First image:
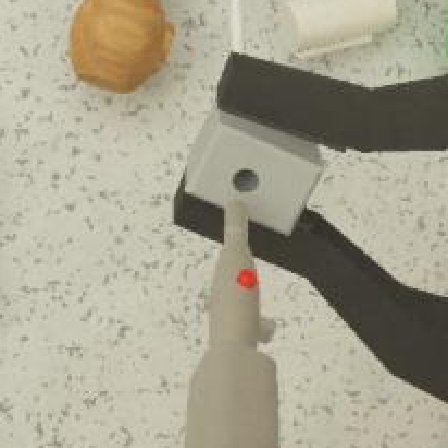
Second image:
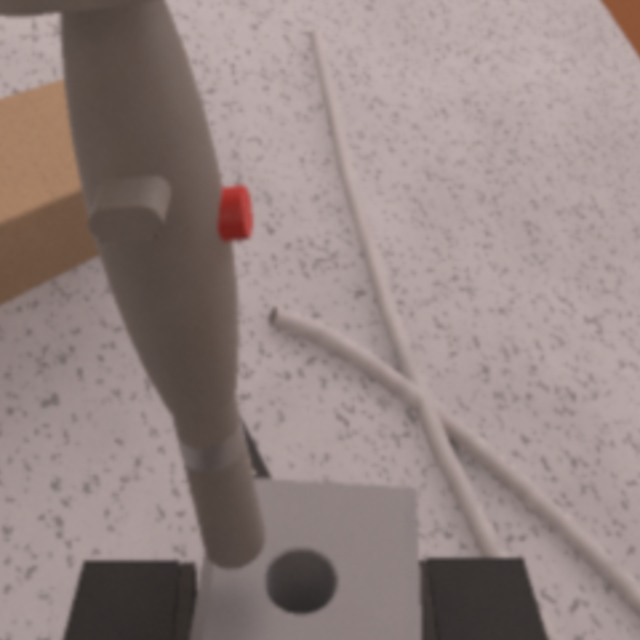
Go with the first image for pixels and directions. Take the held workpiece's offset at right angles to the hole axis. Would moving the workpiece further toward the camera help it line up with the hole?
Yes

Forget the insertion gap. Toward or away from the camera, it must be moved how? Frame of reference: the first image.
Toward the camera

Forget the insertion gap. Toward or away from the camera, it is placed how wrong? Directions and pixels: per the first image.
Too far away from the camera

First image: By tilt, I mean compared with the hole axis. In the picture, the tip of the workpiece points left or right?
right

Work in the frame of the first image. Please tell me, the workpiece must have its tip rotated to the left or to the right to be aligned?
To the left.

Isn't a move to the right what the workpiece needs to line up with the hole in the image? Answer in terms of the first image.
Yes

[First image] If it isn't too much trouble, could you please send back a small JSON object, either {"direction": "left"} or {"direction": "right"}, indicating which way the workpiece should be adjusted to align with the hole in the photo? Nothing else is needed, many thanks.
{"direction": "right"}

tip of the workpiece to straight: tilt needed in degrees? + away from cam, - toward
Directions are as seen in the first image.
+9°

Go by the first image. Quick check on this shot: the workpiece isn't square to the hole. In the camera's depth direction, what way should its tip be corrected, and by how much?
Away from the camera, 9°
